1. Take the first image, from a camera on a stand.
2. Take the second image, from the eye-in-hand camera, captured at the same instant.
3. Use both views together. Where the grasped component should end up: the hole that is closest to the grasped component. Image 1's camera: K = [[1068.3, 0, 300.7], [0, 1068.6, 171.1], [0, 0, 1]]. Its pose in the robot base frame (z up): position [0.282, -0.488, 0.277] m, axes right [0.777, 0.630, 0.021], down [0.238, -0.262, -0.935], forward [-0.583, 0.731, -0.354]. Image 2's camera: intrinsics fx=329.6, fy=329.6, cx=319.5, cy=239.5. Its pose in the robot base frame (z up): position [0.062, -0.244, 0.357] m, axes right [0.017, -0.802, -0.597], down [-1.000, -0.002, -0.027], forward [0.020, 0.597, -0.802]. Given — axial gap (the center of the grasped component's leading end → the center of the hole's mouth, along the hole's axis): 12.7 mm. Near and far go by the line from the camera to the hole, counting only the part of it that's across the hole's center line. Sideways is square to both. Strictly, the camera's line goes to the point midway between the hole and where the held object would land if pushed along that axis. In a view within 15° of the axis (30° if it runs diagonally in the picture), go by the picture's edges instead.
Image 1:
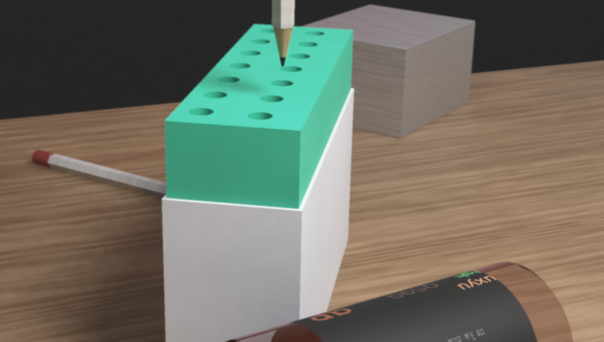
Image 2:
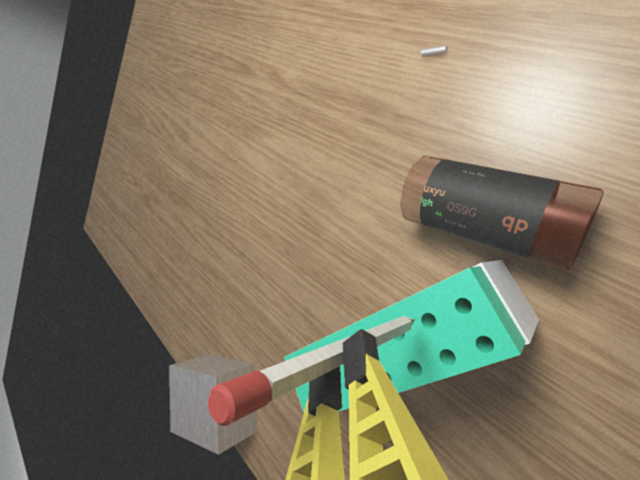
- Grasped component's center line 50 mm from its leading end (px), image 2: [379, 335]
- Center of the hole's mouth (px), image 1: [271, 98]
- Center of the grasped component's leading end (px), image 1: [282, 66]
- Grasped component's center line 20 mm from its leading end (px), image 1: [283, 17]

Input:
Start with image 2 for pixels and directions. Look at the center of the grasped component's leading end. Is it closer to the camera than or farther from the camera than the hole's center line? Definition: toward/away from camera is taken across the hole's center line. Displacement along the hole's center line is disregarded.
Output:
Farther
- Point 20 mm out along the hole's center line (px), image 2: [416, 326]
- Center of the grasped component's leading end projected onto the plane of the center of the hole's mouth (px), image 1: [282, 97]
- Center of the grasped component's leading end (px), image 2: [414, 319]
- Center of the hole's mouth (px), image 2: [428, 320]
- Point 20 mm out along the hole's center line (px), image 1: [272, 49]

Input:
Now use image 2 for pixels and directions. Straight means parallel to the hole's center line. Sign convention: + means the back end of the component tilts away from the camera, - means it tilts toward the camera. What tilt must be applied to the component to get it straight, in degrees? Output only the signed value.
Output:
+3

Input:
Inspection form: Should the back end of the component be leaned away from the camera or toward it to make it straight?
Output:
The back end should be leaned 3° away from the camera.
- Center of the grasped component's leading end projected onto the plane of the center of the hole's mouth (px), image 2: [421, 316]
